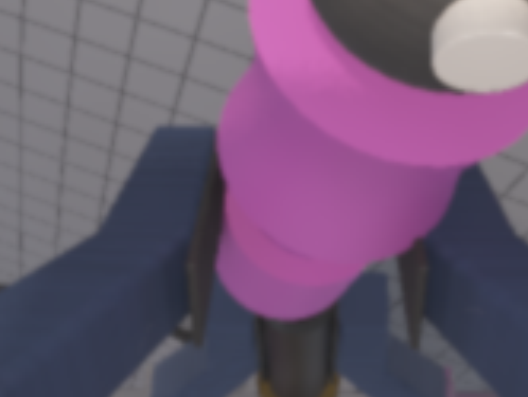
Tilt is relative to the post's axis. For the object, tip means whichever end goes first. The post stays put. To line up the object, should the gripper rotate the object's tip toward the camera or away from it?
Rotate the tip 9° toward the camera.
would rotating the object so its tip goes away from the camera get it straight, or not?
no
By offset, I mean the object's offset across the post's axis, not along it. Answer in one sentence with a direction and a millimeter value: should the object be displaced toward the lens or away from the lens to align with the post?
It should be displaced 1.8 mm away from the lens.
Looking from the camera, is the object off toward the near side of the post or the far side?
Near side
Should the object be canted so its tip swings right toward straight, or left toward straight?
Right
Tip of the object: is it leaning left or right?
Left.
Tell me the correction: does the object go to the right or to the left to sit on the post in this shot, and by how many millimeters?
To the right, 1.7 millimeters
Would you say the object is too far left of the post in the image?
Yes
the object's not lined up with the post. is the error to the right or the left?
to the left
